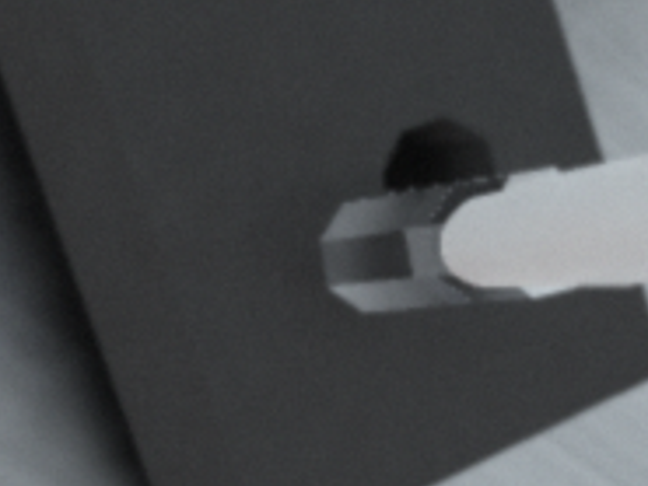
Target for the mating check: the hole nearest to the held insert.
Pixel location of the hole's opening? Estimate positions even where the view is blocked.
(442, 180)
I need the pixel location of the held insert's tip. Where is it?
(371, 253)
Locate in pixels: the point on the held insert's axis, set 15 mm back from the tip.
(501, 237)
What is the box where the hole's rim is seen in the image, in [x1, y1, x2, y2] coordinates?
[384, 118, 498, 241]
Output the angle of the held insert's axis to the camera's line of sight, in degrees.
28.8
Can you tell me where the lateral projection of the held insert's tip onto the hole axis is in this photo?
(464, 178)
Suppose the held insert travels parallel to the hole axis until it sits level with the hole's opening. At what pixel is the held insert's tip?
(351, 254)
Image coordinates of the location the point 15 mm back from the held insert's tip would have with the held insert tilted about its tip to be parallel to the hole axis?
(485, 253)
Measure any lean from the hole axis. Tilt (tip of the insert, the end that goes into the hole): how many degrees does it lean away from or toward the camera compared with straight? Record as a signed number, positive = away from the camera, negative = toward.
-4.1°
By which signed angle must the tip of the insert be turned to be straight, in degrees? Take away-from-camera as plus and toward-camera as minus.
+4.1°
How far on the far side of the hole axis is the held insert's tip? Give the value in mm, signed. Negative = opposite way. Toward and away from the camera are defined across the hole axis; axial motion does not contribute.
-6.4
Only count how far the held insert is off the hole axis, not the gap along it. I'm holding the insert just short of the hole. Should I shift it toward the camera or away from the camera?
I should shift it away from the camera.
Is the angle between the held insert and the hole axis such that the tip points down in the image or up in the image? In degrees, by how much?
3.5° down
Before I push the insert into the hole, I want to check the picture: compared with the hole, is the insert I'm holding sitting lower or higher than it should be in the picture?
lower
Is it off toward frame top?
No
